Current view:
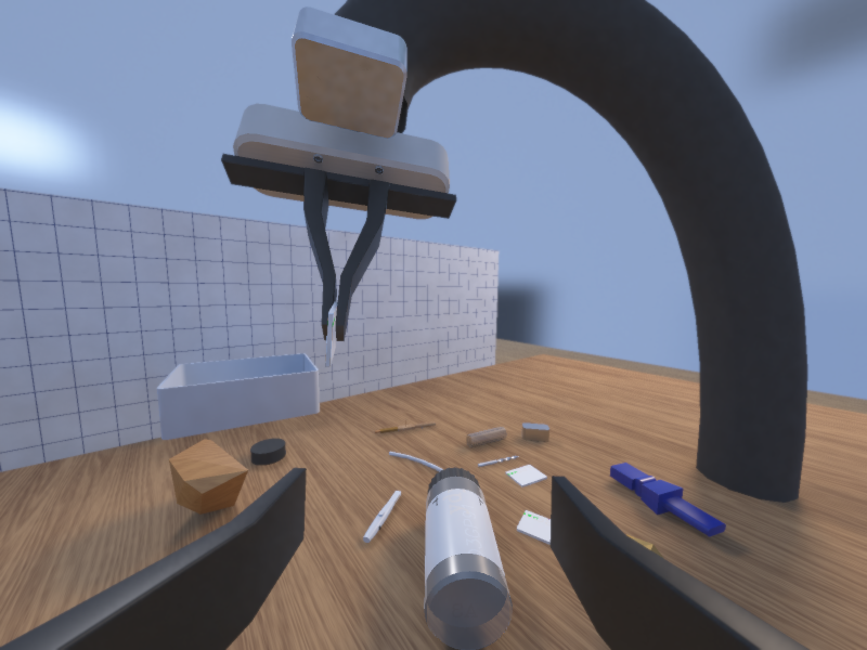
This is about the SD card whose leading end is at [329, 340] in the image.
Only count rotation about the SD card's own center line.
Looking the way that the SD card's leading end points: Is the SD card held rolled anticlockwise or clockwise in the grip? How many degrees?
0°
